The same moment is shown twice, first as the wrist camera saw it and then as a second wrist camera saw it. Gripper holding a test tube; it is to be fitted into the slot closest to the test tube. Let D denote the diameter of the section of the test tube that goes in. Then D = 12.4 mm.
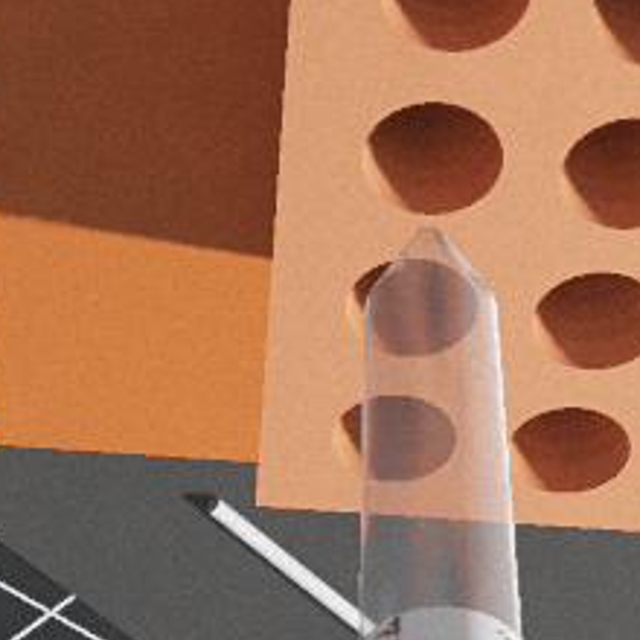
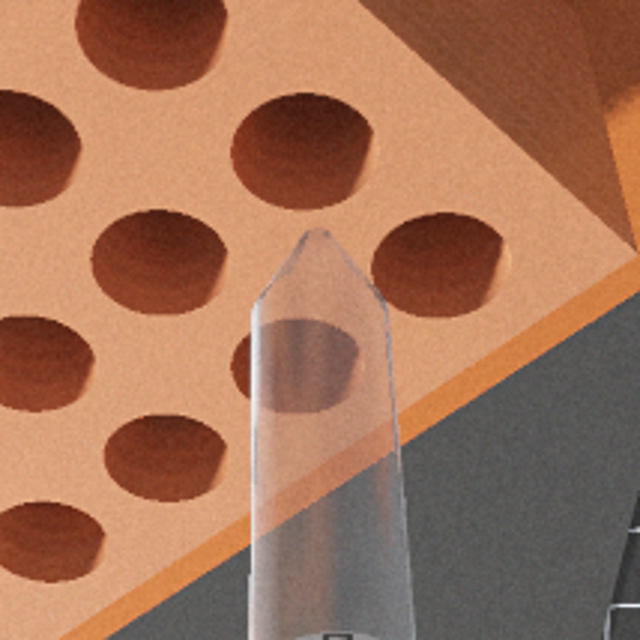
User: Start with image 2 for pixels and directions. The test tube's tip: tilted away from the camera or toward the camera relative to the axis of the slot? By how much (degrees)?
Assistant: 0°

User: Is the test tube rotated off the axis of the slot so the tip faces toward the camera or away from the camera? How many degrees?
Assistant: 0°
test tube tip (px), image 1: [427, 238]
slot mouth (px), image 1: [432, 159]
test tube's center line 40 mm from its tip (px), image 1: [437, 552]
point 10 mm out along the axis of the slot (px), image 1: [434, 219]
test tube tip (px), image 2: [317, 240]
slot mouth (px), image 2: [304, 153]
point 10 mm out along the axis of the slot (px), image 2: [305, 215]
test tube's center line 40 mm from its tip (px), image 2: [330, 572]
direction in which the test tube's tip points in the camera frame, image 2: [0.00, -0.63, 0.78]
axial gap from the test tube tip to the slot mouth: 14 mm
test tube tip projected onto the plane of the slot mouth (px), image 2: [314, 152]
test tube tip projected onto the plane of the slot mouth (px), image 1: [425, 154]
